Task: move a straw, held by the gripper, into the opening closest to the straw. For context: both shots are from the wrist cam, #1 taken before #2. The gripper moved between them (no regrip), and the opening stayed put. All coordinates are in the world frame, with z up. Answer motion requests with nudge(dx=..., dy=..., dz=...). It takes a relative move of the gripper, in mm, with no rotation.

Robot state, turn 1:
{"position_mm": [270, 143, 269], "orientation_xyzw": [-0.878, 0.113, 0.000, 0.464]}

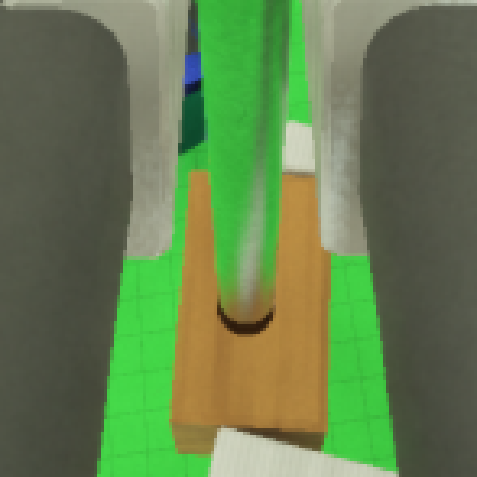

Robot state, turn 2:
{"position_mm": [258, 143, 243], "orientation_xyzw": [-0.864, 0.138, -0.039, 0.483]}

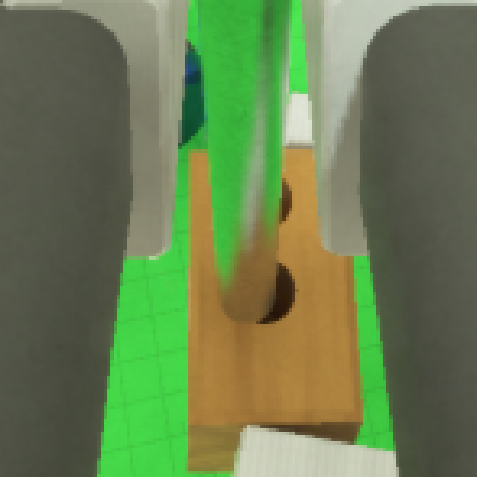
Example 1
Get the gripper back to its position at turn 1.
nudge(dx=12, dy=0, dz=26)
